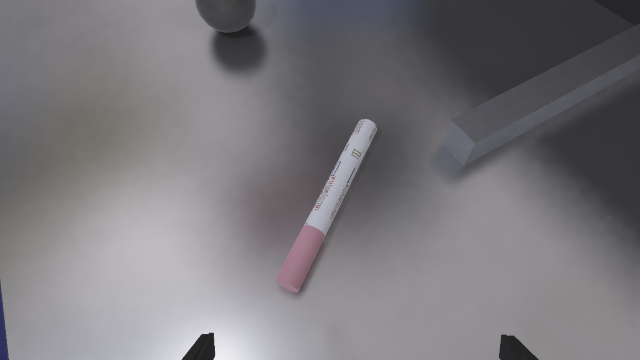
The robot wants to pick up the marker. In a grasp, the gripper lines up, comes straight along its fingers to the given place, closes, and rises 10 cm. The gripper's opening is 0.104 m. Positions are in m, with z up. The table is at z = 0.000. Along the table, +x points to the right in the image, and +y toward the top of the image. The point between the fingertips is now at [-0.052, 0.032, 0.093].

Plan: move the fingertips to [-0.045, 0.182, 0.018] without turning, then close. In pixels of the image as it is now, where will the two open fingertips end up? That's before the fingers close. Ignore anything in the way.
[279, 143] and [420, 142]

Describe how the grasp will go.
It slips out as the fingers close.
